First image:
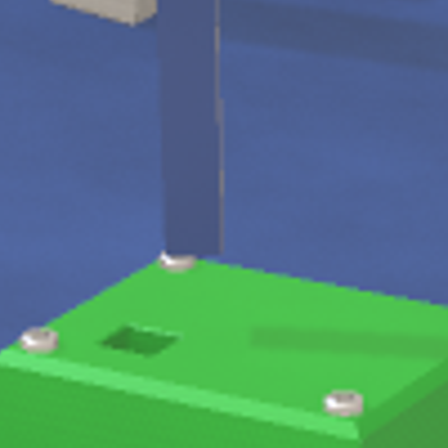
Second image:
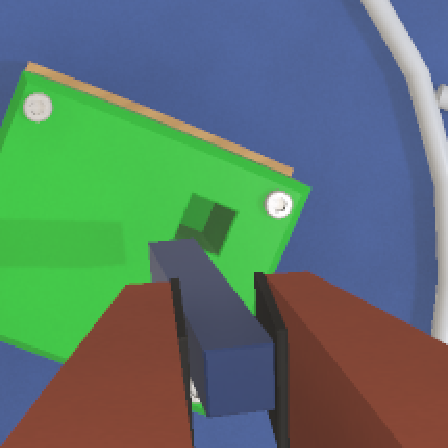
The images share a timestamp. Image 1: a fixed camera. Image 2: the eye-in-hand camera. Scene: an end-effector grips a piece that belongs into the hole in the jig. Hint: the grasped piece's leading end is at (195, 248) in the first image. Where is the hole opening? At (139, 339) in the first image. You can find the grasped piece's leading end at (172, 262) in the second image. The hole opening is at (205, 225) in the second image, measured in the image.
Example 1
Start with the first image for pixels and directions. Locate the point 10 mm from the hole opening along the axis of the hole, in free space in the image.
(140, 276)
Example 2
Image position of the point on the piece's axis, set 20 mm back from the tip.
(190, 117)
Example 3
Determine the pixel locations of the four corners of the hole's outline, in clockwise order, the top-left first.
(95, 344), (128, 324), (183, 335), (151, 355)
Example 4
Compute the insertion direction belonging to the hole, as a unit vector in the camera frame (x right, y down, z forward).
[0.04, 0.91, 0.41]
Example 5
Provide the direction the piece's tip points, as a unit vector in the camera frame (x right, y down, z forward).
[0.09, 0.92, 0.37]
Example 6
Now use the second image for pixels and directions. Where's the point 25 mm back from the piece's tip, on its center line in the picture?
(193, 298)
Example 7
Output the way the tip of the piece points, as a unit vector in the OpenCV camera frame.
[-0.13, -0.32, 0.94]
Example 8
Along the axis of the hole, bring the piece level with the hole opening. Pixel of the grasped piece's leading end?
(167, 248)
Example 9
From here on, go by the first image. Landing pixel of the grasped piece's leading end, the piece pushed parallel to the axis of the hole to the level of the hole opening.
(194, 331)
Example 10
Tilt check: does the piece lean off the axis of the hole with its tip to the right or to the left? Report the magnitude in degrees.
2.6 degrees right
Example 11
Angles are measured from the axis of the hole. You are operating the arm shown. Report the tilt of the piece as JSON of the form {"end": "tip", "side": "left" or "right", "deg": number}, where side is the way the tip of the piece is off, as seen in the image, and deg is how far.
{"end": "tip", "side": "right", "deg": 2.6}
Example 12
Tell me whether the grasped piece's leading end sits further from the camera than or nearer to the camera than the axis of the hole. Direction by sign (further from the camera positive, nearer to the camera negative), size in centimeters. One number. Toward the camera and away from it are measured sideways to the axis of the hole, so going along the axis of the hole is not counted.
0.36
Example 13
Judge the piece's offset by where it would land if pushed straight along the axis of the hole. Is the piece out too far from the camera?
Yes
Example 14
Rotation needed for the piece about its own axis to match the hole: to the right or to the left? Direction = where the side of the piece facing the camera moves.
Left
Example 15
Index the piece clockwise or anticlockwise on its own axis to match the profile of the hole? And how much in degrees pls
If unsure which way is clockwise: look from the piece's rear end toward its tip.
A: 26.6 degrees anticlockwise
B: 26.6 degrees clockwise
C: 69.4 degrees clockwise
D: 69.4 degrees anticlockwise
B
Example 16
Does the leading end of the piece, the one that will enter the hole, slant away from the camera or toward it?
toward
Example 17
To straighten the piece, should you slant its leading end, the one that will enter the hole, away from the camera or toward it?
away
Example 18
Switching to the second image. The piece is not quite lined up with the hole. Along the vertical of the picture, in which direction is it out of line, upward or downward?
Downward
